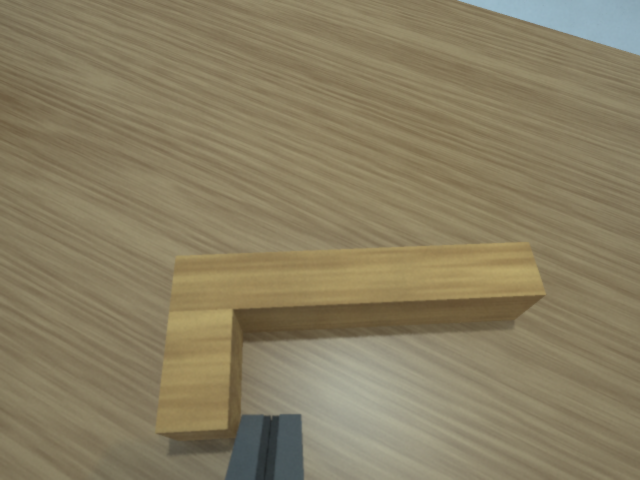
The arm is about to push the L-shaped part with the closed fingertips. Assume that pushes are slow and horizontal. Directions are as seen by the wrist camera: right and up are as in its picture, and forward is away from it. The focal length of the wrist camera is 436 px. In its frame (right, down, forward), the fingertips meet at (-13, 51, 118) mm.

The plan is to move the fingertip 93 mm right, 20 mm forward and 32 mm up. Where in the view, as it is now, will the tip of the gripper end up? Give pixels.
(572, 297)

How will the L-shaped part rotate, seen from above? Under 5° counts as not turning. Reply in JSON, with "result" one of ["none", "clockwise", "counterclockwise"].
{"result": "none"}

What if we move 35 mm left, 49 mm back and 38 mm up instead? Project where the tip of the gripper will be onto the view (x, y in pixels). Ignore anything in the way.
(15, 319)

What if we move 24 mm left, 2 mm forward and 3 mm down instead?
(184, 437)
